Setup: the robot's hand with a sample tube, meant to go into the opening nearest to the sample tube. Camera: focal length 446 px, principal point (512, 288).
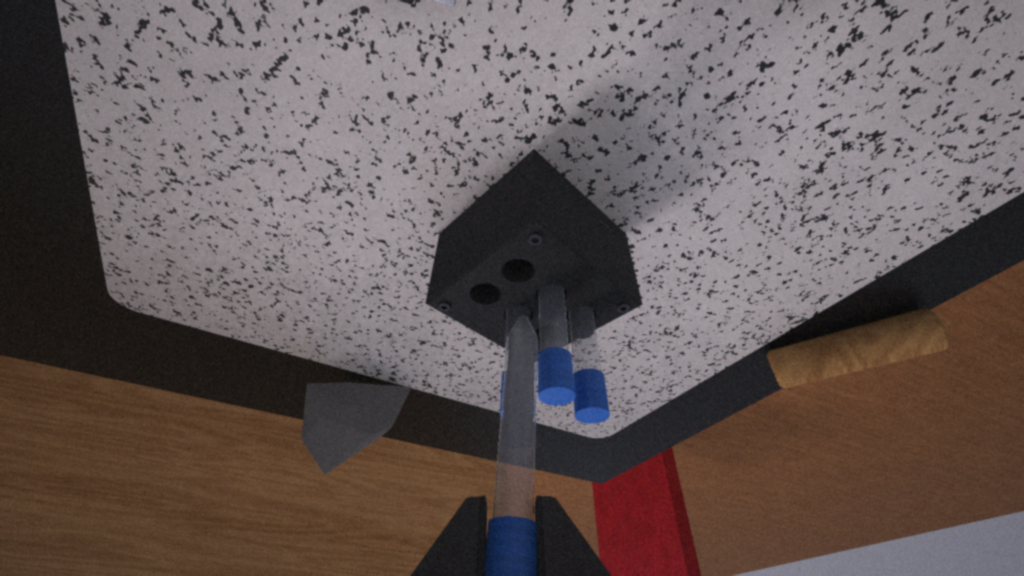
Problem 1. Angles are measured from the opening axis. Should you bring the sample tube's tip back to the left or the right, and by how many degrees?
The left, 2°
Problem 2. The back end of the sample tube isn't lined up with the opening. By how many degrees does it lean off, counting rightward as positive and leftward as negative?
-2°
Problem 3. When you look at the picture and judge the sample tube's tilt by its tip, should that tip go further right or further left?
The tip should go further left.
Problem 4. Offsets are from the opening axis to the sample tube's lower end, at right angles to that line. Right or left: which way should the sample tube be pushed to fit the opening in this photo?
It should be pushed to the left.
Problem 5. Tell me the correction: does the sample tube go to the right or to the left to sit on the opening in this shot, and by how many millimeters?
To the left, 2.0 millimeters
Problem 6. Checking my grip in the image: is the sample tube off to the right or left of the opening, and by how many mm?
Right, 2.0 mm
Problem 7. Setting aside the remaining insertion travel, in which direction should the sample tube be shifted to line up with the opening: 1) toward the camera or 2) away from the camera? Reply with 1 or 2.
1
